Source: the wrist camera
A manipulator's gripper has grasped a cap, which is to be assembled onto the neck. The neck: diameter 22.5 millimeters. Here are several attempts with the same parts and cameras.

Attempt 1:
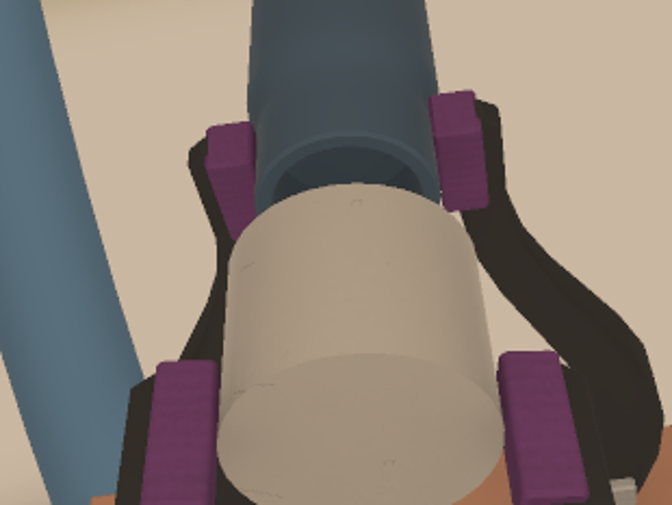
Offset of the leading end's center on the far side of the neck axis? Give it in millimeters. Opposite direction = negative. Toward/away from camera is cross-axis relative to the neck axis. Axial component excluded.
0.0
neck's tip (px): [348, 204]
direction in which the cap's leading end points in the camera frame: [-0.04, -0.59, 0.81]

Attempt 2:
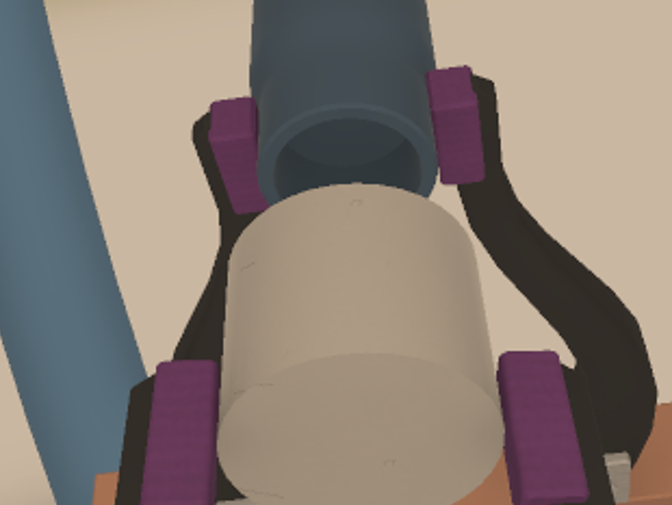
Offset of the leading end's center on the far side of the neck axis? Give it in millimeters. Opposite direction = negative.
0.0
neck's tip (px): [347, 175]
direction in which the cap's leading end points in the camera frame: [-0.04, -0.59, 0.81]

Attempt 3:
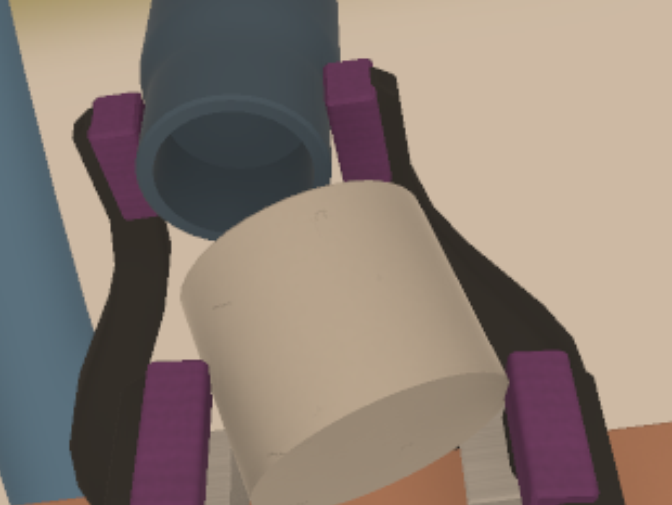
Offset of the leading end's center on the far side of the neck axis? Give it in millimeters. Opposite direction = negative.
+2.9
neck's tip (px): [234, 174]
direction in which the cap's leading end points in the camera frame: [-0.39, -0.74, 0.55]

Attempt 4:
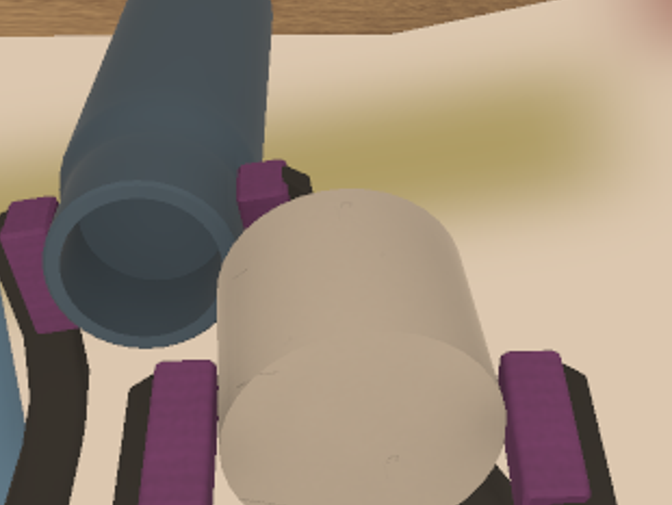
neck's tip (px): [141, 269]
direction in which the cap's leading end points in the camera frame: [-0.11, -0.47, 0.87]

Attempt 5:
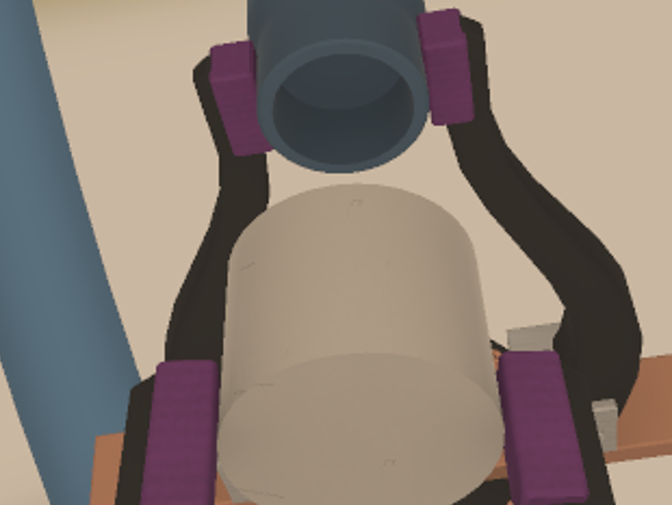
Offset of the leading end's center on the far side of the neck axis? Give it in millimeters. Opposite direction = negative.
+2.5
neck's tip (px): [343, 111]
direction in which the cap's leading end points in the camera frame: [-0.04, -0.59, 0.81]

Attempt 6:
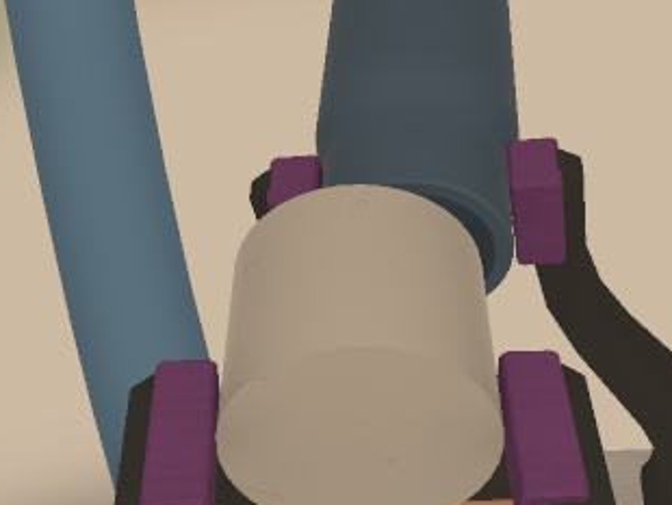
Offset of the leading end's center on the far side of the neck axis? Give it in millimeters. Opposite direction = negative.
+2.2
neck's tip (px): [414, 253]
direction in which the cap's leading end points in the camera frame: [-0.01, -0.56, 0.83]
